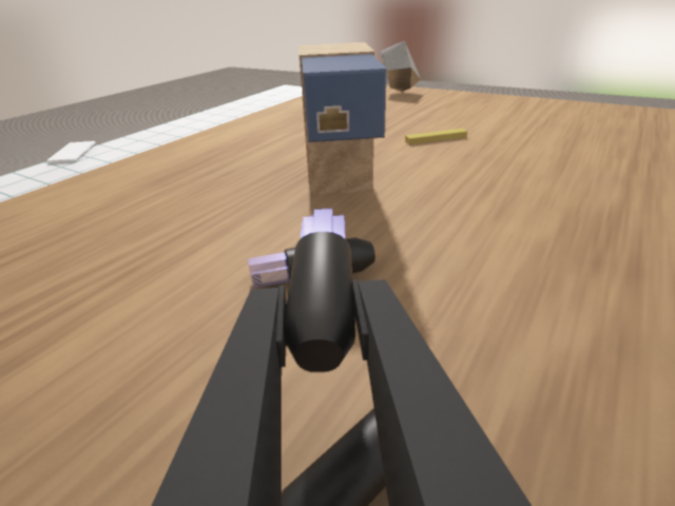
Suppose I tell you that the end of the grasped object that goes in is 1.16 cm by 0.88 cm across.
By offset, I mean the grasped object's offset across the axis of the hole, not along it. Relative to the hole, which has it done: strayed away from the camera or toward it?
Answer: away

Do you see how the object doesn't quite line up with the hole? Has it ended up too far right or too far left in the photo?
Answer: It's ended up too far left.

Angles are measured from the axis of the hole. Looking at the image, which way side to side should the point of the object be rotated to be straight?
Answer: Left
